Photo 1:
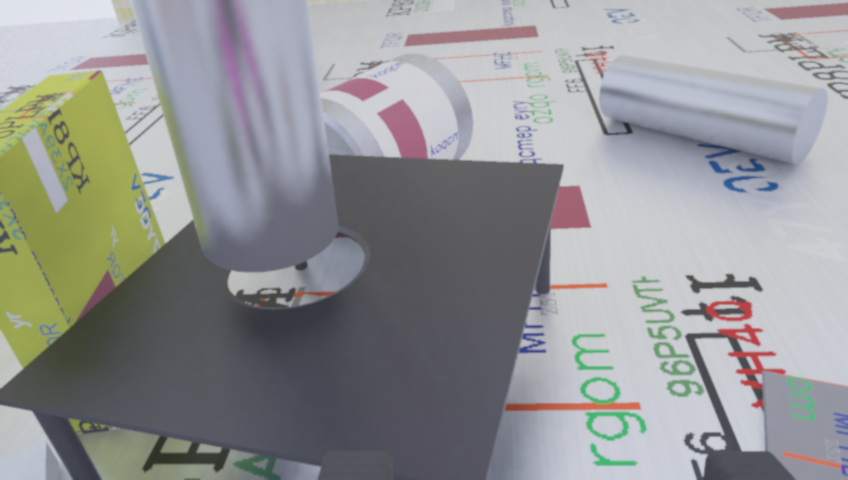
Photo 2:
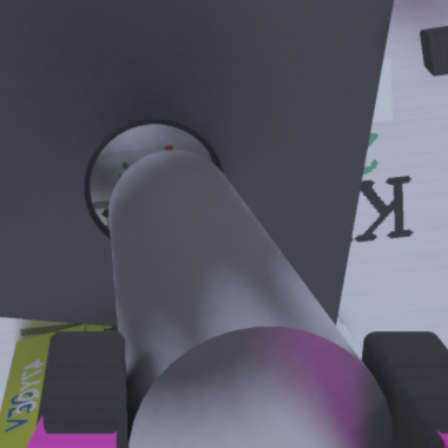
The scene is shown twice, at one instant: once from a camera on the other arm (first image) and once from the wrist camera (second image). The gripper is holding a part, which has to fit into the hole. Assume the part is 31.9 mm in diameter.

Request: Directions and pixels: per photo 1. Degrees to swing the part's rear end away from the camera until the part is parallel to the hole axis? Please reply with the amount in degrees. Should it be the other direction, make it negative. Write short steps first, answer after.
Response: If it were straight, the part would be seen about 61° from end-on
It's seen about 58° from end-on
Its rear end leans 61 - 58 = 3° toward the camera, so its tip points away from the camera
Final answer: 3
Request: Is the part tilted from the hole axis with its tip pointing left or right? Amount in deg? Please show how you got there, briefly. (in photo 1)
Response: Tip at [271, 232]
30 mm back along its center line: [246, 113]
If it were straight, that would be at [240, 112]
The difference has a component of 5.6 px right
At about 4.85 px/mm, that's 5.6 / 4.85 = 1.2 mm
Its rear end leans asin(1.2 / 30) = 2° that way, so its tip points left
Final answer: 2° left
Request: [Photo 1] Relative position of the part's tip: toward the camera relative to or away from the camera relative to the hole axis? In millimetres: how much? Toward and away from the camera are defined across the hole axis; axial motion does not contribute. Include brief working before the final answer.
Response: Photo 1: tip at [271, 232], hole at [296, 262]
Photo 2: tip at [172, 212], hole at [154, 187]
Let g be the gap along the axis, d the offset away from photo 1's camera, and s the offset to the right in photo 1
s ≈ -4.0 mm
In photo 1 it looks 8.4 mm out along the axis: 0.85 g + 0.53 d + 0.01 s = 8.4
In photo 2 it looks 3.2 mm across the axis (right is positive): -0.96 d - 0.3 s = 3.2
Solving: g = 11.2 mm, d = -2.1 mm
Final answer: 2.1 mm toward
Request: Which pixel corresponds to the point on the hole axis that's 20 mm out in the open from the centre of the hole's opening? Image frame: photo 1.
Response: [279, 192]
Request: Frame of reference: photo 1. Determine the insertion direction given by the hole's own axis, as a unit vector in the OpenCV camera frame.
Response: [0.09, 0.85, 0.53]
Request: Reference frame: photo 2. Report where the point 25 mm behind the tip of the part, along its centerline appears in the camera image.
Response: [186, 248]
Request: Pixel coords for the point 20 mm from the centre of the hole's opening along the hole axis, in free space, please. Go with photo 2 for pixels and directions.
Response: [160, 215]
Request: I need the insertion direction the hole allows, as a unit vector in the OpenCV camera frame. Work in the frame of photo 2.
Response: [-0.01, -0.21, 0.98]
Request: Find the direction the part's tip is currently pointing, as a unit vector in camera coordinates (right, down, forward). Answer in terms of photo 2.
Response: [-0.04, -0.15, 0.99]
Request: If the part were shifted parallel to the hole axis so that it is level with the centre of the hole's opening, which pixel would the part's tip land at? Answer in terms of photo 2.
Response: [168, 196]
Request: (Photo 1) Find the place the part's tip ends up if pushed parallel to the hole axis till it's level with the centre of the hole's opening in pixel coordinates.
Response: [281, 270]
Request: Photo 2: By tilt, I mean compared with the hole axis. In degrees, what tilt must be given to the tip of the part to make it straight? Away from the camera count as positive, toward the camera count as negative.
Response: -3°
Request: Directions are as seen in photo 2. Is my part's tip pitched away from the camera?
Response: Yes.
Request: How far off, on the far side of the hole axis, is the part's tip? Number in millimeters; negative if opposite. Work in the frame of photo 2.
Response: 3.3
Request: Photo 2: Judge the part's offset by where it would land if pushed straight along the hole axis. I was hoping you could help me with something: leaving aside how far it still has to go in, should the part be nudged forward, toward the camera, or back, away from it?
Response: forward
